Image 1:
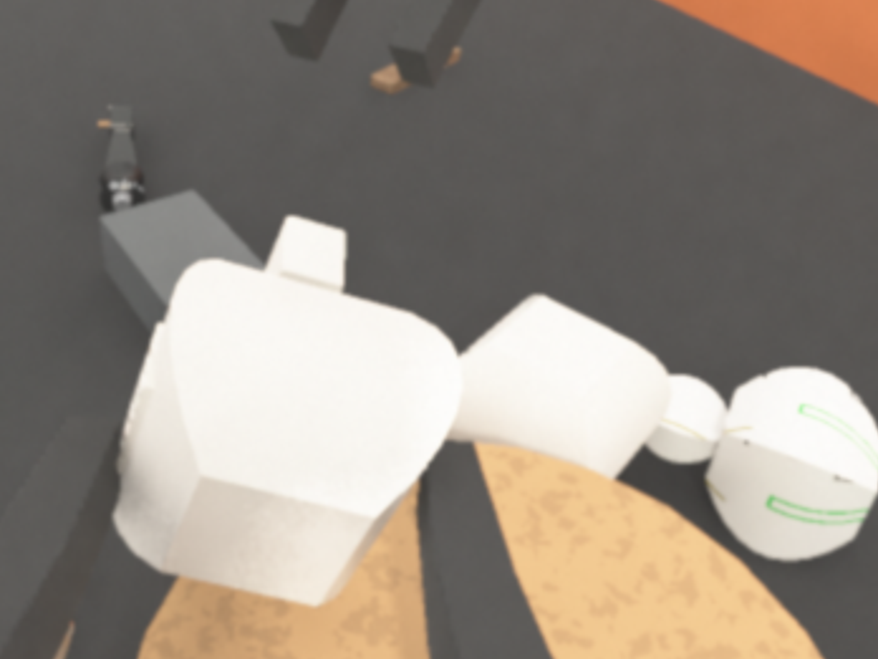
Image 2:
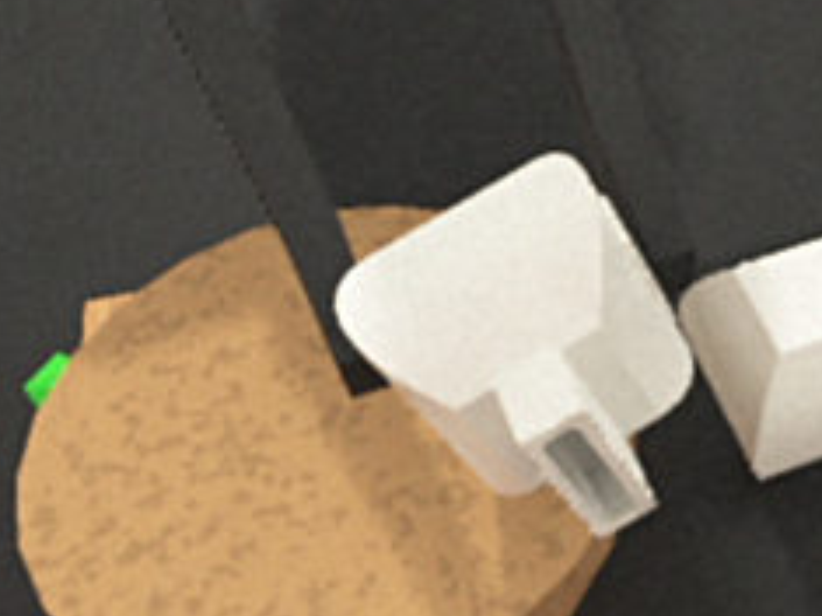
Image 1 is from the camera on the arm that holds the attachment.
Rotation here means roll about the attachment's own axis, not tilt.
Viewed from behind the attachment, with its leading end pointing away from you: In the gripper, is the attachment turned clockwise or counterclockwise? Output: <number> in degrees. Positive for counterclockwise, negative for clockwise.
-17
